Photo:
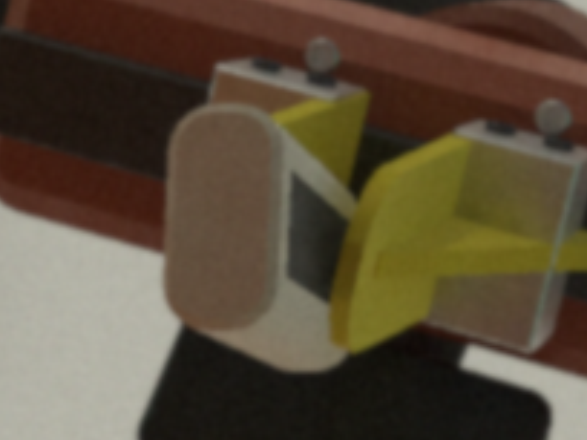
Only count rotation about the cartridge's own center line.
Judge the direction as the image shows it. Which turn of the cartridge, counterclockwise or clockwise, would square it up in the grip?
clockwise

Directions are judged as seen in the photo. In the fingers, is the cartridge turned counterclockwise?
yes

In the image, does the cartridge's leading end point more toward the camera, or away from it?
toward

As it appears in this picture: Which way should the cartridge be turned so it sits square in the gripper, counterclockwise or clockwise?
clockwise
